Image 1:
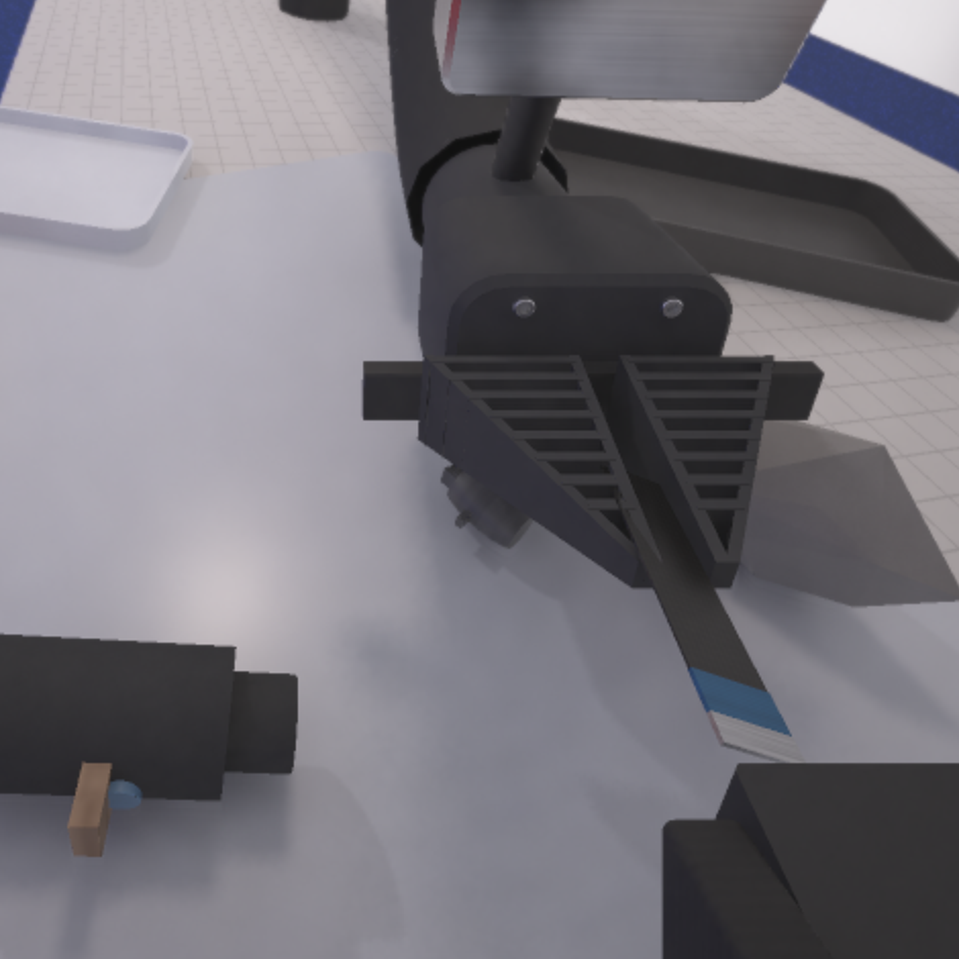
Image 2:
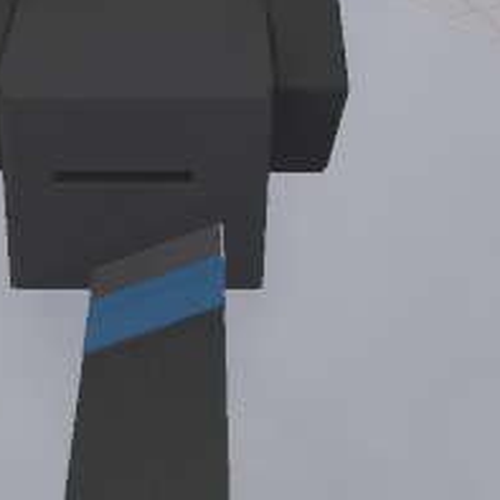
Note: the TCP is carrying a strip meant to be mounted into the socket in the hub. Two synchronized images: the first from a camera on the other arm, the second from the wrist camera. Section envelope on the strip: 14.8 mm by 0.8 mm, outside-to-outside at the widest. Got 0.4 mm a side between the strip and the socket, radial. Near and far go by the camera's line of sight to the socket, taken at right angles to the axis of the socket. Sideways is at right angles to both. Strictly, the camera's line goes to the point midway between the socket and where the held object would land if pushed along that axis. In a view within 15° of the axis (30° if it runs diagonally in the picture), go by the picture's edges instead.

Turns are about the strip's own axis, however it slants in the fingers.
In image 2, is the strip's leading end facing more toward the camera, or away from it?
Away
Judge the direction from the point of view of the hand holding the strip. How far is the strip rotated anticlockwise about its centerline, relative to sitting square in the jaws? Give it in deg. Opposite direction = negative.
25.7
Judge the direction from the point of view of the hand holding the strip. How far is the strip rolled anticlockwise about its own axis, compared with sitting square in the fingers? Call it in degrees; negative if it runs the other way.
25.7
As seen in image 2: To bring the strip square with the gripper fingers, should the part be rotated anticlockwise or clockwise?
Clockwise
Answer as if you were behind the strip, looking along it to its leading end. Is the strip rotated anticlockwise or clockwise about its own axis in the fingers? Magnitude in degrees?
25.7 deg anticlockwise
